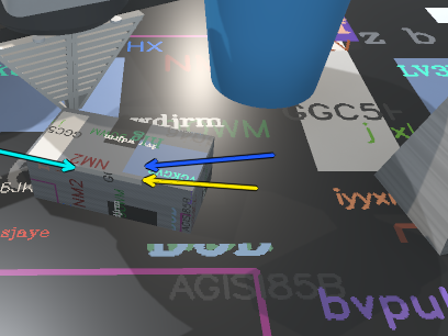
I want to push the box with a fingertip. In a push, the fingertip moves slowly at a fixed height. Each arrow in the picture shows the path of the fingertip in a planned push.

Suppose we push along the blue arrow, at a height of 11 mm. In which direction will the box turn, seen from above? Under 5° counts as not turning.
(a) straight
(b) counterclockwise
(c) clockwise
a
